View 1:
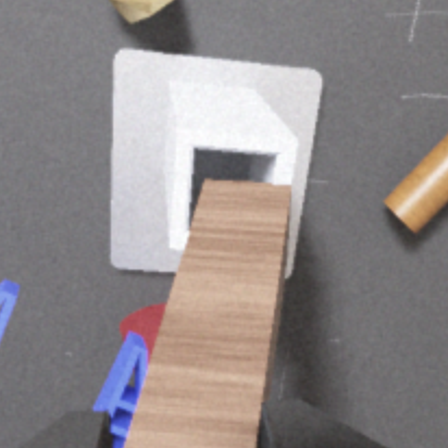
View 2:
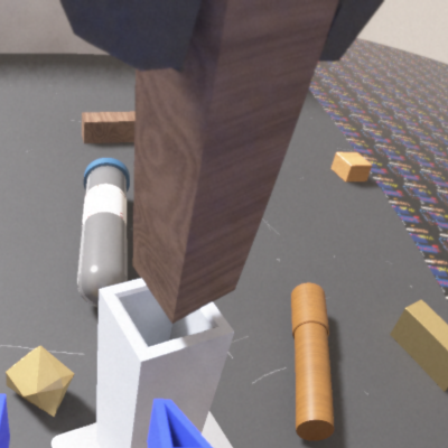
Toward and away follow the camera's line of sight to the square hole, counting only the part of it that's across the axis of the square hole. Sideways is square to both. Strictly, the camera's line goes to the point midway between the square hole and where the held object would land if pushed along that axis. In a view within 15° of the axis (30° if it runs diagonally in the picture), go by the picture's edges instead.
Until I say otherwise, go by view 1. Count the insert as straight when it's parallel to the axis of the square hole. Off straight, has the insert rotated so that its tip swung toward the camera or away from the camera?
Toward the camera

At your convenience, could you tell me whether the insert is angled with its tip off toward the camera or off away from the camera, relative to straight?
Toward

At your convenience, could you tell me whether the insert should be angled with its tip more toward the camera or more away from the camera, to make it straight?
Away

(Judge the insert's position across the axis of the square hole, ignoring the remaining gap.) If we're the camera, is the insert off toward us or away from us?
away from us

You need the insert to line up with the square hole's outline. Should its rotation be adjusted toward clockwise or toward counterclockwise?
It should be adjusted toward clockwise.

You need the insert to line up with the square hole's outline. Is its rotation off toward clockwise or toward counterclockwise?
It's off toward counterclockwise.

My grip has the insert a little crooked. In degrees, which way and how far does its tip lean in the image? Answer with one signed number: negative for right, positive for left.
-17°

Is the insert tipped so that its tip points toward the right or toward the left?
Its tip points toward the right.

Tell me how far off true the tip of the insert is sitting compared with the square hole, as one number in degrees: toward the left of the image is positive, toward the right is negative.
-17°

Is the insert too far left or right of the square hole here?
right

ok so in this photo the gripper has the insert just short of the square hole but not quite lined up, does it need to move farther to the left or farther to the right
farther to the left
